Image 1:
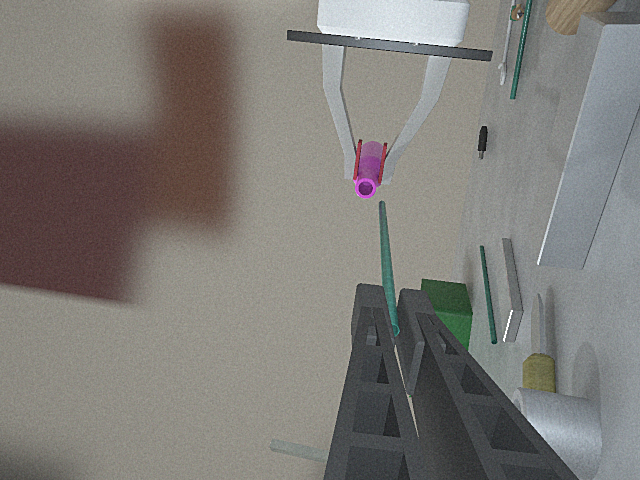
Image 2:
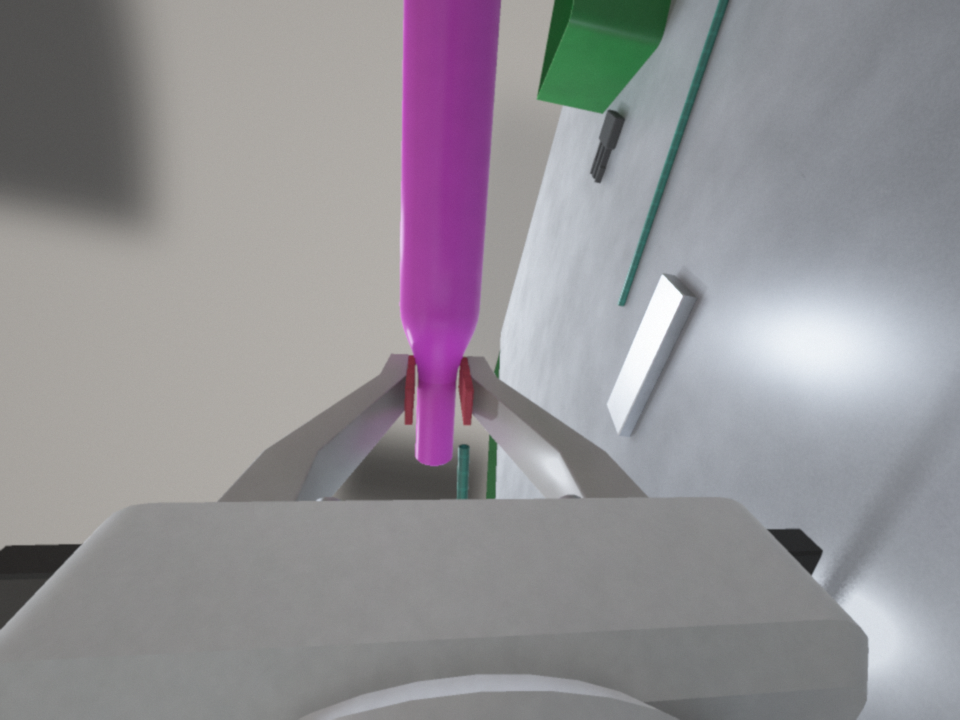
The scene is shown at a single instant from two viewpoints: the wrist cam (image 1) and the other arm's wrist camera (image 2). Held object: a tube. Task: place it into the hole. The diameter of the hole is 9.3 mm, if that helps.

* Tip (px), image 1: (381, 204)
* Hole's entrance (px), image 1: (365, 188)
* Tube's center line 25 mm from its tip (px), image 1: (382, 213)
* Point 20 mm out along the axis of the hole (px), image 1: (364, 195)
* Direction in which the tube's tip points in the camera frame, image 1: [0.12, -0.31, 0.94]
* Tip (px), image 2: (464, 446)
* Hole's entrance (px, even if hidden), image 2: (434, 456)
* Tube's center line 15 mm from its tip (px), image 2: (462, 480)
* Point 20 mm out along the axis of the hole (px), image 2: (432, 502)
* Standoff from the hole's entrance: 1 mm
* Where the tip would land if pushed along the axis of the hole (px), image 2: (464, 444)
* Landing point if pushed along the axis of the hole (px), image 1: (381, 203)
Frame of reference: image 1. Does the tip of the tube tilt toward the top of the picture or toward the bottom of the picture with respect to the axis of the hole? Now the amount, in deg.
1° down
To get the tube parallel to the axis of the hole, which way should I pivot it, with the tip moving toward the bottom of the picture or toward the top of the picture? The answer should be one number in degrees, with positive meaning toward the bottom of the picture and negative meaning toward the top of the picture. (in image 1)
-1
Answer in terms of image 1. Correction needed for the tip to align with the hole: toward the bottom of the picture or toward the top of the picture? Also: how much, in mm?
10 mm up
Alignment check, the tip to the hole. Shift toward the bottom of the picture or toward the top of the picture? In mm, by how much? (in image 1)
10 mm up
